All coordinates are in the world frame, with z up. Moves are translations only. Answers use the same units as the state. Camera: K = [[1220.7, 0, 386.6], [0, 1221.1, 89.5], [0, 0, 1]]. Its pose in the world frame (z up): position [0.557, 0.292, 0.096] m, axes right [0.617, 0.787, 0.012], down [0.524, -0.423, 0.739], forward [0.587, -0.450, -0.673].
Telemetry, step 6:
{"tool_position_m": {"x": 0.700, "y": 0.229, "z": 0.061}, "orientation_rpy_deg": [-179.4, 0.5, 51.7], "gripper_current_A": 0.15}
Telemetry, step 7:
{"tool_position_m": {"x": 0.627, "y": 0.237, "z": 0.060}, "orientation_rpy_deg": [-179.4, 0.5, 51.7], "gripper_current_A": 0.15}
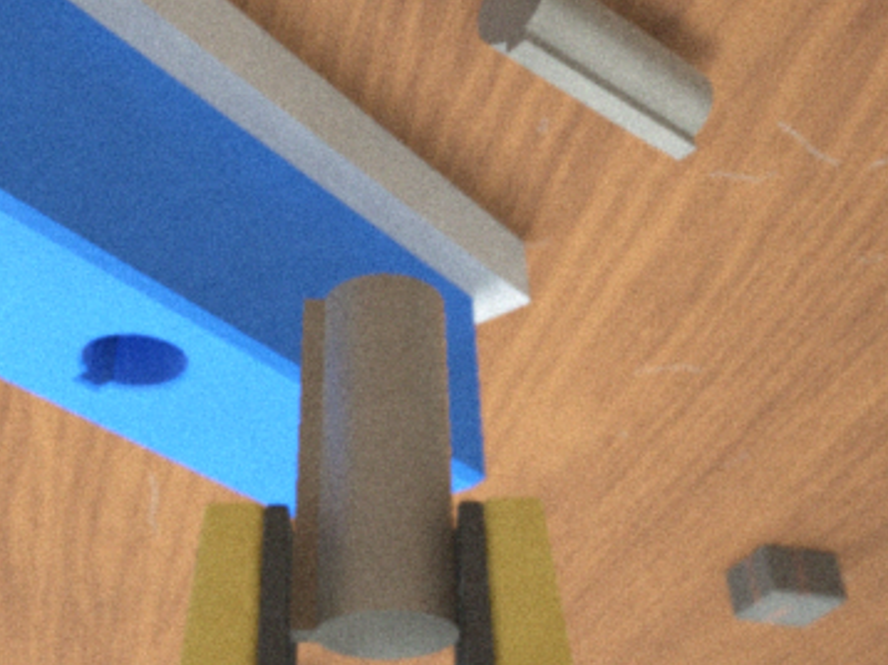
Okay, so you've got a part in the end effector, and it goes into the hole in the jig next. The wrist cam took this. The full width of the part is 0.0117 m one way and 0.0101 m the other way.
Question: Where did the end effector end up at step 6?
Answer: {"x": 0.700, "y": 0.229, "z": 0.061}

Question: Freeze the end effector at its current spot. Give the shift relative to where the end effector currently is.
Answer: {"x": 0.000, "y": 0.000, "z": 0.000}
